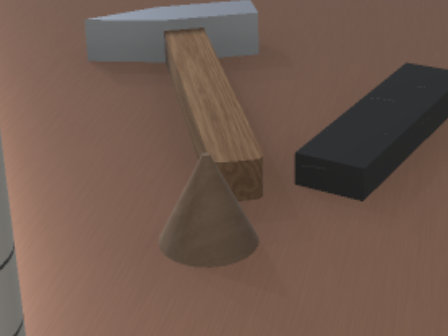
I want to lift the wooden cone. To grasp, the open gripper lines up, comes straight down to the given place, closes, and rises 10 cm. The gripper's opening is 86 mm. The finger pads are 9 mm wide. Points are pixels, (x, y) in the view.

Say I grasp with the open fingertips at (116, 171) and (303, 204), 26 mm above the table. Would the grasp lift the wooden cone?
Yes.
